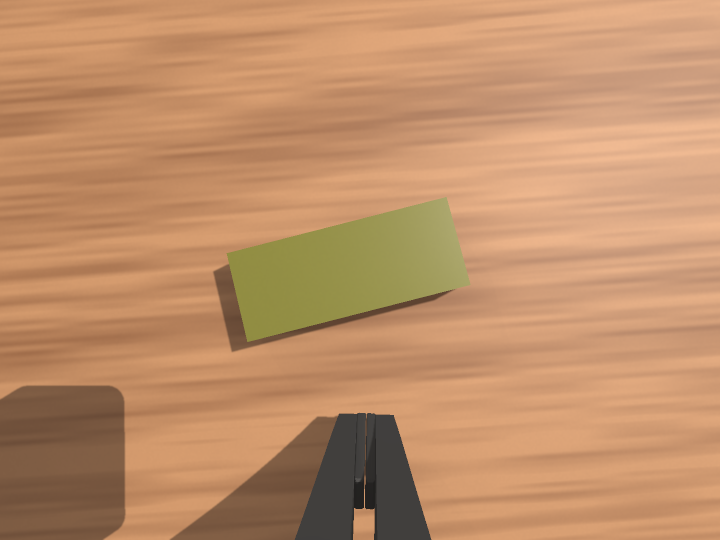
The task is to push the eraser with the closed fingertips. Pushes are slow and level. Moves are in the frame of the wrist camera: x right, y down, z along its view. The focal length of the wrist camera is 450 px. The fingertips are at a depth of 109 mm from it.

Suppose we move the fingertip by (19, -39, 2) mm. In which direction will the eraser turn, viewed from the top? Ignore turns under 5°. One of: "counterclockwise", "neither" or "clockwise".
counterclockwise

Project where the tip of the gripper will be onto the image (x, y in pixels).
(440, 264)

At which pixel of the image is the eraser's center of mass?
(348, 270)
